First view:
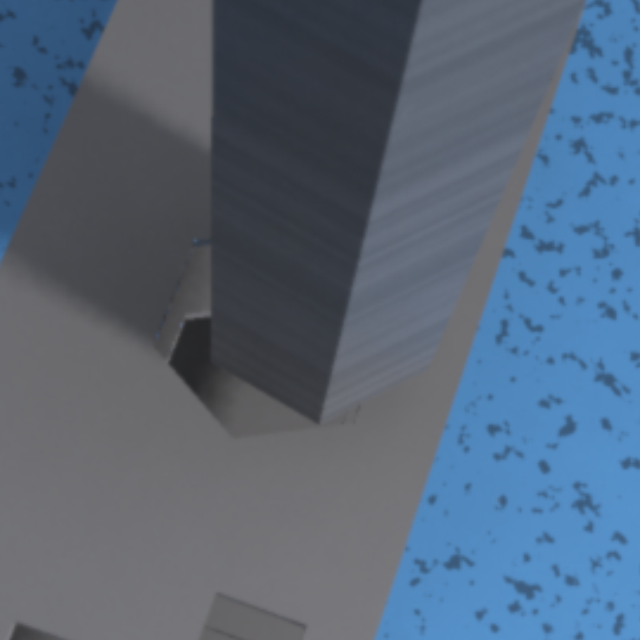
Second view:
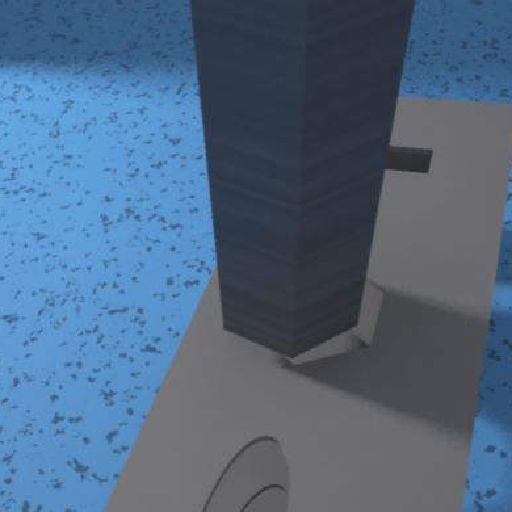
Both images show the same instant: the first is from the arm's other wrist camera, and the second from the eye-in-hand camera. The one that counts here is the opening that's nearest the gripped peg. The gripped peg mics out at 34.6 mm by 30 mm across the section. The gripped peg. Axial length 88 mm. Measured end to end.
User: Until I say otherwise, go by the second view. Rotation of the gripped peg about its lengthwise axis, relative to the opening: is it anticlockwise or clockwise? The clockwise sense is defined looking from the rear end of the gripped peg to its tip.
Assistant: anticlockwise
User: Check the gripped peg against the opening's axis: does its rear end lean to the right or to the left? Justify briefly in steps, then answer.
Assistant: Tip at (288, 297)
50 mm back along its center line: (294, 106)
If it were straight, that would be at (271, 105)
The difference has a component of 22.7 px to the right
At about 5.94 px/mm, that's 22.7 / 5.94 = 3.8 mm
Its rear end leans asin(3.8 / 50) = 4° that way, so its tip points to the left
=> right
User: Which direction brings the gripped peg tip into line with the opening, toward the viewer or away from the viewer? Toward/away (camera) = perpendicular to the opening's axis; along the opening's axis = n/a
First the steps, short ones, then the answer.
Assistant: The second view: tip at (288, 297), opening at (313, 306)
The first view: tip at (319, 308), opening at (274, 330)
Let g be the gap along the axis, d the offset away from the second view's camera, and s the offset to the right in the second view
s ≈ -5.8 mm
In the second view it looks 2.3 mm out along the axis: 0.64 g + 0.76 d + 0.02 s = 2.3
In the first view it looks 4.8 mm out along the axis: 0.44 g - 0.87 d - 0.22 s = 4.8
Solving: g = 5.4 mm, d = -1.3 mm
=> away
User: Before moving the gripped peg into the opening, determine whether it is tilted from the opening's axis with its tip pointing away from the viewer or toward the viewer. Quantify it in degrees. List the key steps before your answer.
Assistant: Tip at (288, 297)
50 mm back along its center line: (294, 106)
If it were straight, that would be at (271, 105)
The difference has a component of 3.6 px toward the viewer
At about 3.43 px/mm, that's 3.6 / 3.43 = 1.0 mm
Its rear end leans asin(1.0 / 50) = 1° that way, so its tip points away from the viewer
=> away, 1 degree
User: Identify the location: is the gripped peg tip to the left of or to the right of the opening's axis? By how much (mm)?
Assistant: left, 5.8 mm
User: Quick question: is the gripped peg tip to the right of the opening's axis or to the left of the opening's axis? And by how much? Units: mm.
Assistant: left, 5.8 mm
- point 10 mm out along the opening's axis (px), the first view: (283, 298)
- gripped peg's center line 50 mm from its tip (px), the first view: (366, 66)
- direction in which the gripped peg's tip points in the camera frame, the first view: [-0.06, 0.22, 0.97]
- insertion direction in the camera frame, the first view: [-0.14, 0.19, 0.97]
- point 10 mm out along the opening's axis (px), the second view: (312, 277)
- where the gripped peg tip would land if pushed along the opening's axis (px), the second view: (289, 312)
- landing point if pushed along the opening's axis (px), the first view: (313, 325)
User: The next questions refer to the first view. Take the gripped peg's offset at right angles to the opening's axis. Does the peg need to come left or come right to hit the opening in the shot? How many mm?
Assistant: Left, 5.2 mm
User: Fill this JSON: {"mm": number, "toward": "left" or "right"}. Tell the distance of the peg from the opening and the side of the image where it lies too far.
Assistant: {"mm": 5.2, "toward": "right"}
